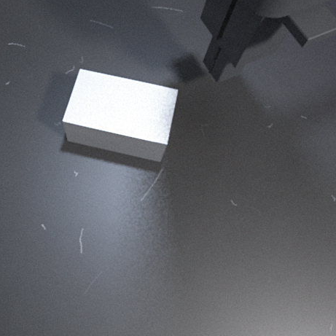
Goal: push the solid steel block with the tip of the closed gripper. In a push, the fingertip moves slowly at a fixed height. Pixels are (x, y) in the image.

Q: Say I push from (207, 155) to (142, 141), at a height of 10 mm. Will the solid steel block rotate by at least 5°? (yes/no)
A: yes
